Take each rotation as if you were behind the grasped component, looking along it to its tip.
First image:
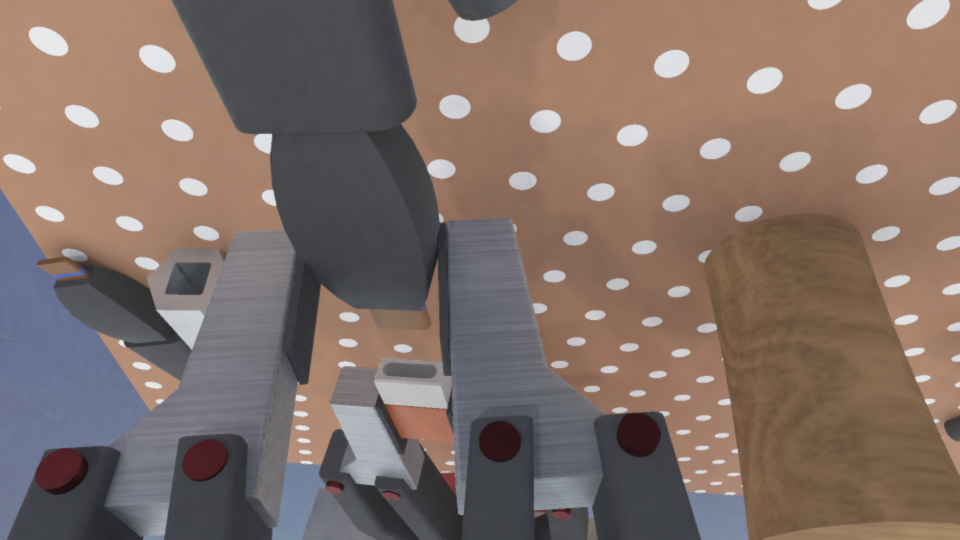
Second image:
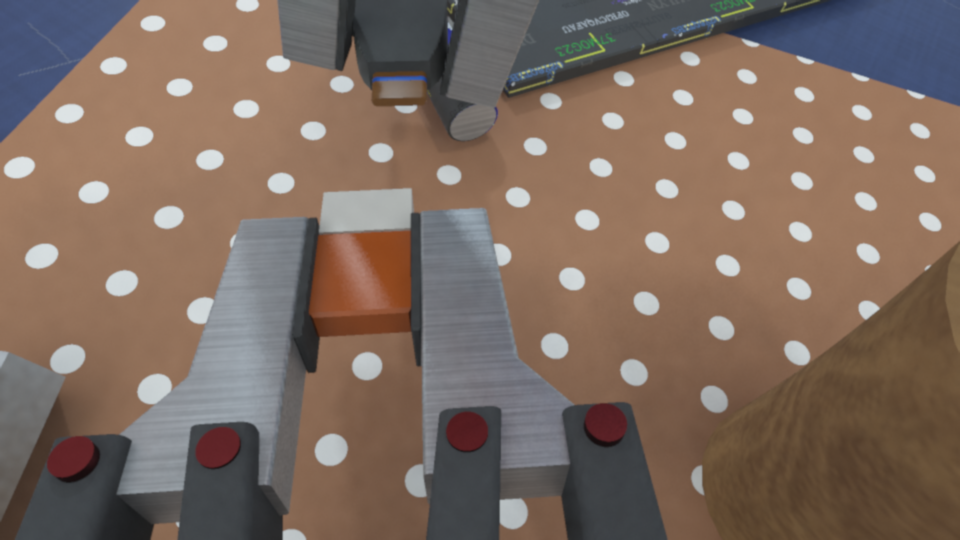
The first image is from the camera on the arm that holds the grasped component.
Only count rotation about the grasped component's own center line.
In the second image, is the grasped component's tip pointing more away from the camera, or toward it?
Toward
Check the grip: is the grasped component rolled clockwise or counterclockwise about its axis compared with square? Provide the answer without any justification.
Clockwise
